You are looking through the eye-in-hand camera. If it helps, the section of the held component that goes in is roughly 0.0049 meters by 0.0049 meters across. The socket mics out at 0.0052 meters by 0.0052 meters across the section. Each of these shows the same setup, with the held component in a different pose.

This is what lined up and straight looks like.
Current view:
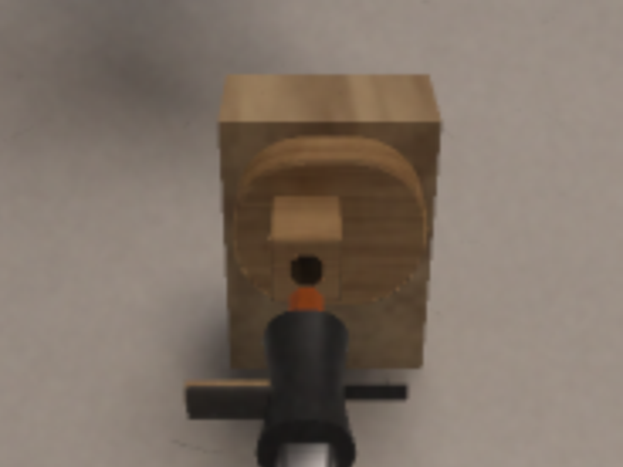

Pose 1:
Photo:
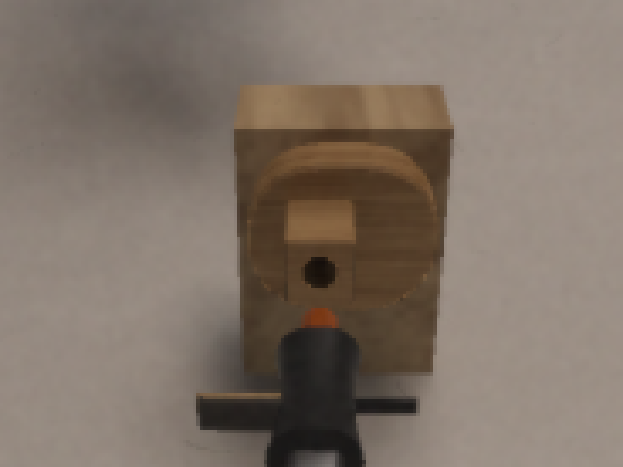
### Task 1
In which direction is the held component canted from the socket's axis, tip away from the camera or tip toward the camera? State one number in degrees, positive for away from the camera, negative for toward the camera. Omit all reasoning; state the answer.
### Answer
+2
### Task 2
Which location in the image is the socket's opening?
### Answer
(319,273)

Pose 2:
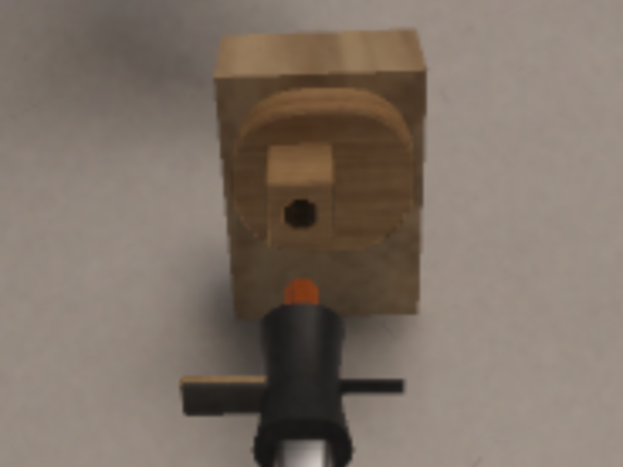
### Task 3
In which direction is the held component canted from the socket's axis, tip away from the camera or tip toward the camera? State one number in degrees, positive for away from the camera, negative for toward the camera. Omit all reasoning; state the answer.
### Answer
-1
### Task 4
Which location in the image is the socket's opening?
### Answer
(300,215)

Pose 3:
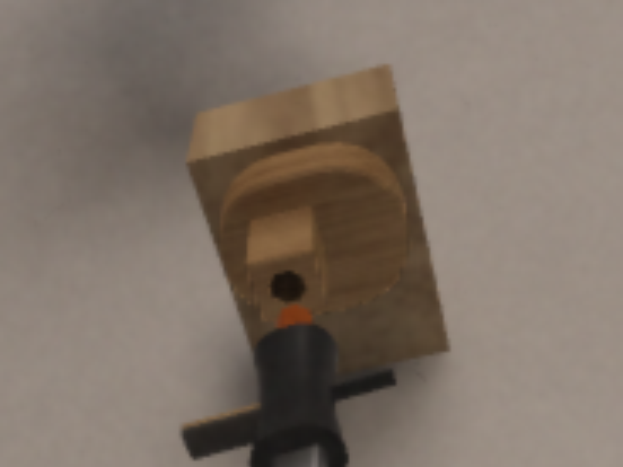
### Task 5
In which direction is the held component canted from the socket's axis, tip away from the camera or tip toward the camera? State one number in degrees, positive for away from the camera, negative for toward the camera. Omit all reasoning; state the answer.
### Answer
+3
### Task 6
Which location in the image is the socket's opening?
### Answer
(287,288)

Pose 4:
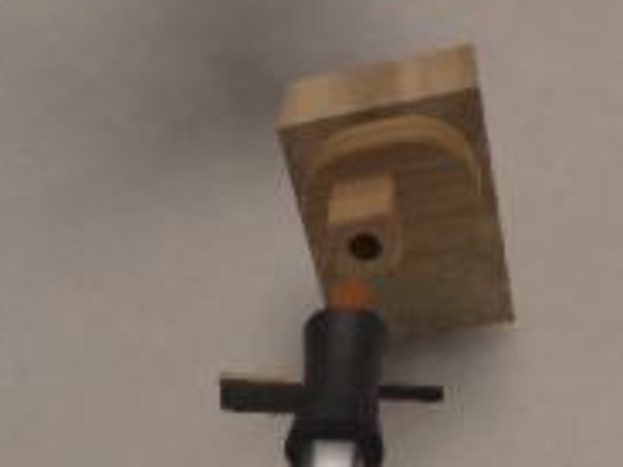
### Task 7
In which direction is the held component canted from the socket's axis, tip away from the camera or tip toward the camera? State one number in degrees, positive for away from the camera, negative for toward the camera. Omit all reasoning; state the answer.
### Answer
0
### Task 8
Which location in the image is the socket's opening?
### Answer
(364,248)

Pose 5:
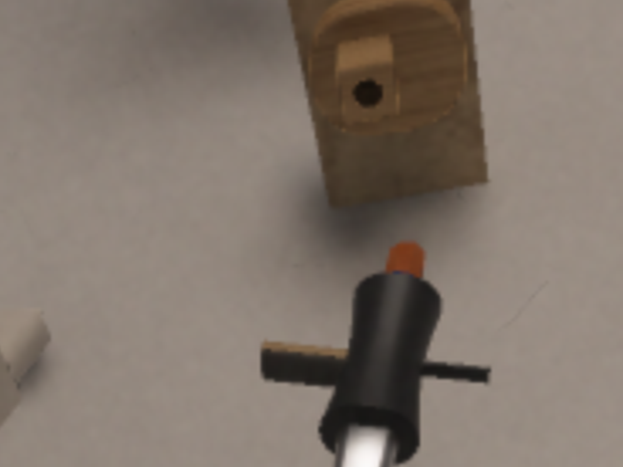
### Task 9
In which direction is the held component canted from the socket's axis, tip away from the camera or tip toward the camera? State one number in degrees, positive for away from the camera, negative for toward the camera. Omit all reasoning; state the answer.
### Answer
-6
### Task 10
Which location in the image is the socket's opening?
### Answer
(368,94)

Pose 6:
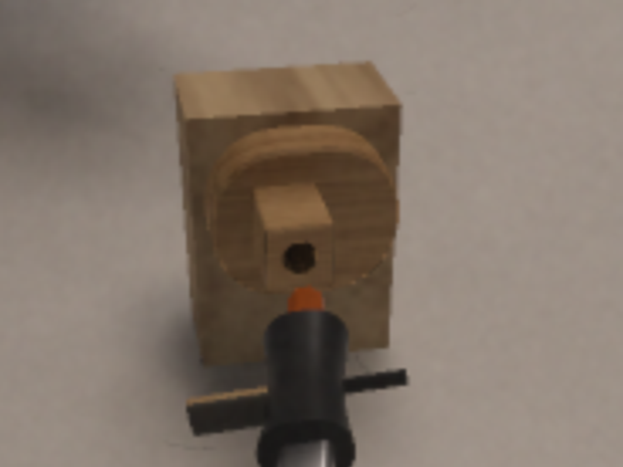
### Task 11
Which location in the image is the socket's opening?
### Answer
(300,259)

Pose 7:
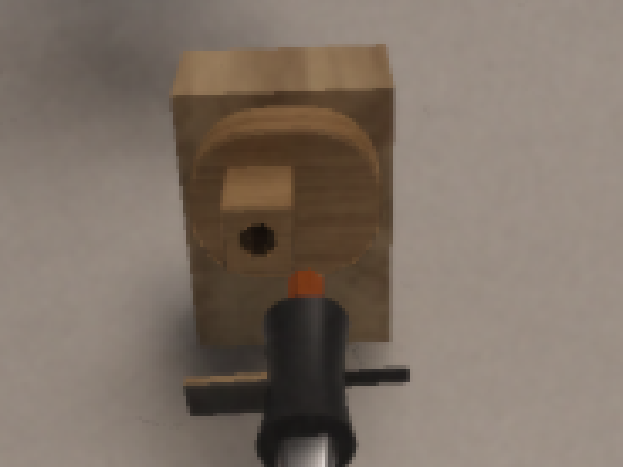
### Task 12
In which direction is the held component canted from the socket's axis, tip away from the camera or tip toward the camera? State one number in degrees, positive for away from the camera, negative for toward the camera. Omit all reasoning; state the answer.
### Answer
-3
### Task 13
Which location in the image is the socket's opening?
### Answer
(257,240)
